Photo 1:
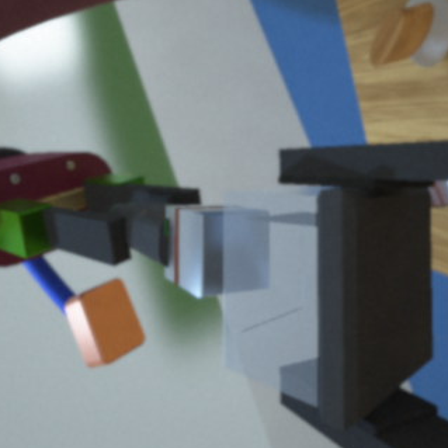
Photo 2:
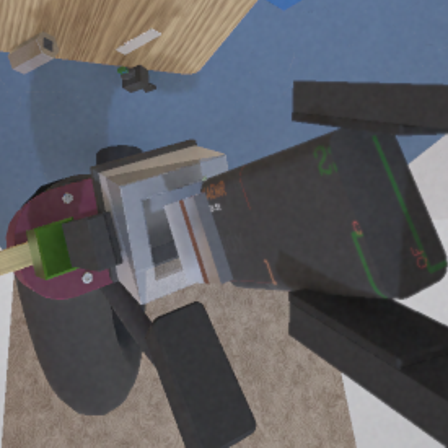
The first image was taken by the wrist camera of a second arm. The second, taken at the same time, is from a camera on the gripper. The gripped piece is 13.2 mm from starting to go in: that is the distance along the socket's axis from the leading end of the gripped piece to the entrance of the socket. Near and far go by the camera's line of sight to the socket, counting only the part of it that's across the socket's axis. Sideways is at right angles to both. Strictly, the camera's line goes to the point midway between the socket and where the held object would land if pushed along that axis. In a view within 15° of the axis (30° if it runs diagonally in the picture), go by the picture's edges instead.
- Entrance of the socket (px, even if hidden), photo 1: (272, 265)
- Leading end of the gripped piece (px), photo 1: (237, 253)
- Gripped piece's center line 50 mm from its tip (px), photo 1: (168, 230)
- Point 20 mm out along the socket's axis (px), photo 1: (214, 254)
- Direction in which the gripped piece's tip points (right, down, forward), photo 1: [0.40, -0.03, -0.92]
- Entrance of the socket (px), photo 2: (185, 227)
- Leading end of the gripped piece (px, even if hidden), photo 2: (206, 231)
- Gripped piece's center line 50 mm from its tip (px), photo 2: (291, 218)
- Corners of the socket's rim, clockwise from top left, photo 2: (143, 200), (212, 178), (225, 251), (157, 278)
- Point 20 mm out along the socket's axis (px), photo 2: (214, 245)
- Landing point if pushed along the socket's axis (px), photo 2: (187, 220)
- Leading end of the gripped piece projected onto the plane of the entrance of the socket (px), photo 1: (277, 260)
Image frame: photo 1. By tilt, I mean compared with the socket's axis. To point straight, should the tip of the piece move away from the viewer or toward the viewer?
away
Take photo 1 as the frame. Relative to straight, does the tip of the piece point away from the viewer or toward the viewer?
toward
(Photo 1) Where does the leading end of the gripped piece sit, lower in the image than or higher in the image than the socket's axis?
Higher
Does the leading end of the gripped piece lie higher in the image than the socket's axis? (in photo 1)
Yes
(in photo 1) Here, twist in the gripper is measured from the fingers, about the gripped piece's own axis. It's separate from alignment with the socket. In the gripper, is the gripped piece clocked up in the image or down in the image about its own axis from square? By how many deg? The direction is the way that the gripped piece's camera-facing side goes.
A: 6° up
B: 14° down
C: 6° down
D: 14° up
D
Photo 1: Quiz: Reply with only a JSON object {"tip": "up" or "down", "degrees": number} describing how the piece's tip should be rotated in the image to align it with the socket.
{"tip": "up", "degrees": 5}
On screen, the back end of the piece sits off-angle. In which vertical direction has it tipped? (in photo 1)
Up
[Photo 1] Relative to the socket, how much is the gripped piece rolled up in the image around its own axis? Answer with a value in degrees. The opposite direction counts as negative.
0
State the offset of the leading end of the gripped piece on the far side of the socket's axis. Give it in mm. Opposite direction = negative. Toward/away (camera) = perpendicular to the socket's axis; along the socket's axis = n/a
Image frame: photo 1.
1.6
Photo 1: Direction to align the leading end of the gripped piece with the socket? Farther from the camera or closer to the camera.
Closer
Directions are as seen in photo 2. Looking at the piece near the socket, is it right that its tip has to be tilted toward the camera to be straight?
Yes
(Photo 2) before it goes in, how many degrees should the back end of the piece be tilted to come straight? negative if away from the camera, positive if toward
-14°
